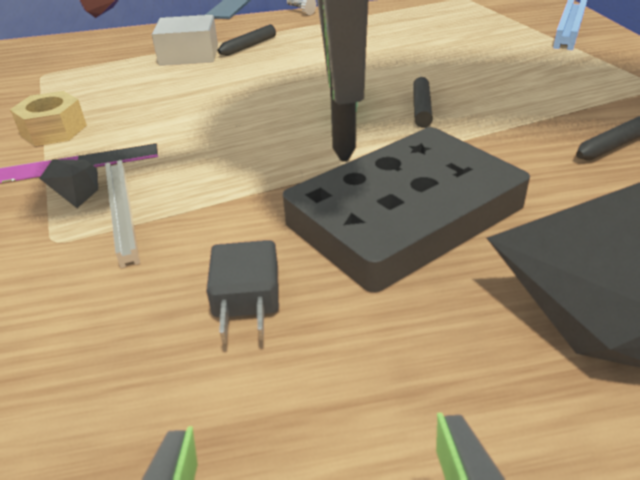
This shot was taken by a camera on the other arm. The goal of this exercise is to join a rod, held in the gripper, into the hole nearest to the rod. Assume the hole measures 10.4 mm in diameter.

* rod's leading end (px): (344, 159)
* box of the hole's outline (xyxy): [342, 172, 366, 185]
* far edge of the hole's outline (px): (354, 172)
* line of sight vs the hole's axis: 58°
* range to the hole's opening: 25.7 cm
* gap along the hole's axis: 13.1 mm
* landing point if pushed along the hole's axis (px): (345, 185)
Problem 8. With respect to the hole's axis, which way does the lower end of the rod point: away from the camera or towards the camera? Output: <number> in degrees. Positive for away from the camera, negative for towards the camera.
0
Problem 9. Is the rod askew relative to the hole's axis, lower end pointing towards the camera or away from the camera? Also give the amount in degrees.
0°
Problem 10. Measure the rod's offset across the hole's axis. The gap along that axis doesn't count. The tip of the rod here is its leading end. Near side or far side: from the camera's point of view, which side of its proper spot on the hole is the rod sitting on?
Near side
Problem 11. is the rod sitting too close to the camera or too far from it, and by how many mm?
too close to the camera, 5.5 mm
